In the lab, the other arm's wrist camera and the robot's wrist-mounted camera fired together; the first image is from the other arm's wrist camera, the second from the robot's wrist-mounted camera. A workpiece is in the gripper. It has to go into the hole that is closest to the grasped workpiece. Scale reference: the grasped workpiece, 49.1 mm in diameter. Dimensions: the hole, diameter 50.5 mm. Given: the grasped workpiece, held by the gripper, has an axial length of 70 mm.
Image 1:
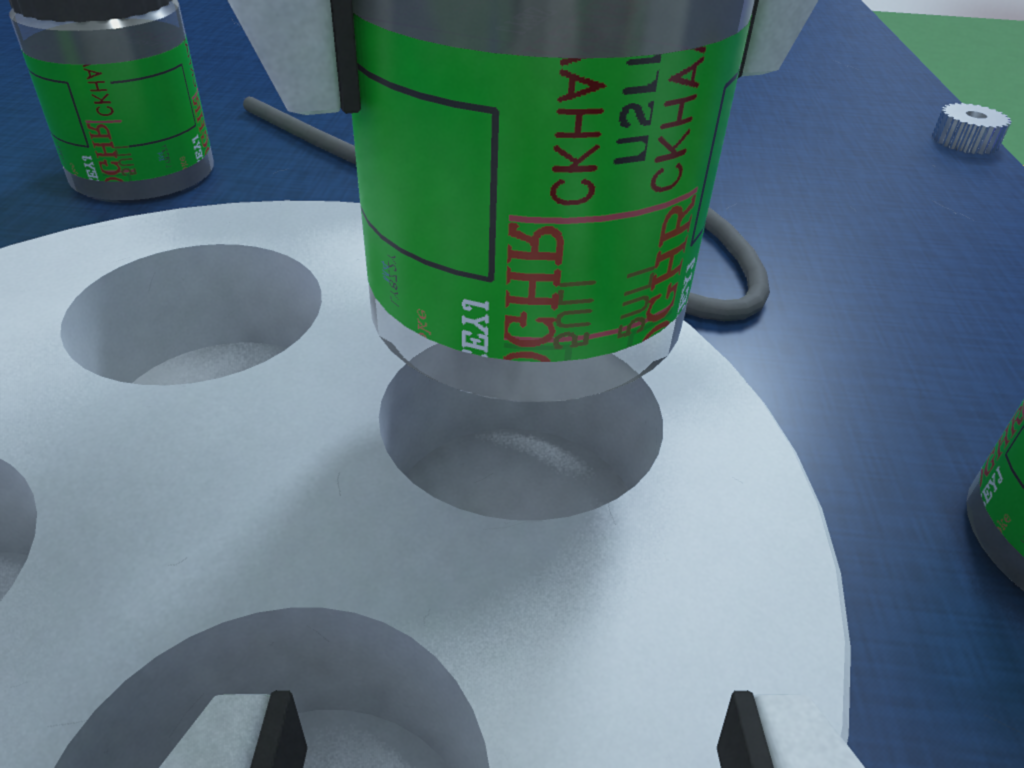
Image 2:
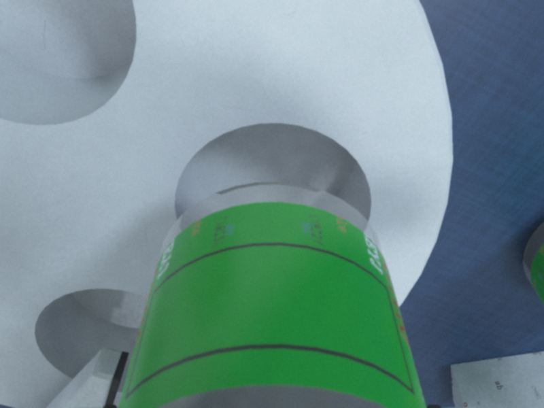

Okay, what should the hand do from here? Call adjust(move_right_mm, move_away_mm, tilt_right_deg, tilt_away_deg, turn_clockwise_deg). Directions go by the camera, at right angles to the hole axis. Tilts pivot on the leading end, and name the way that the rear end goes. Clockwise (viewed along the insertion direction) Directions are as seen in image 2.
adjust(0.3, 0.1, 0, 0, 0)
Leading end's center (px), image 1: [526, 309]
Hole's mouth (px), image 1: [521, 410]
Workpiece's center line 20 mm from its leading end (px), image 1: [533, 194]
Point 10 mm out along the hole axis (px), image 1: [524, 367]
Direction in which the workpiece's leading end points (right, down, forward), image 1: [-0.04, 0.76, 0.64]
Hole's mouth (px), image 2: [273, 211]
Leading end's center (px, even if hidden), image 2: [272, 269]
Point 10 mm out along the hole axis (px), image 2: [273, 236]
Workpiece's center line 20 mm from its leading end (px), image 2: [271, 341]
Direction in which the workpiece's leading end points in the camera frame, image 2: [0.00, -0.58, 0.81]
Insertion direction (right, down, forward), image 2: [0.00, -0.58, 0.81]
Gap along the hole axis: 22 mm
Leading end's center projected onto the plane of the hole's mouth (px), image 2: [272, 211]
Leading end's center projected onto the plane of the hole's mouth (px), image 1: [520, 410]

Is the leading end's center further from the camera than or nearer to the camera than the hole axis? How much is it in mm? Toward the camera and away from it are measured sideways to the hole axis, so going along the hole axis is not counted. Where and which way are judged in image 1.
0 mm
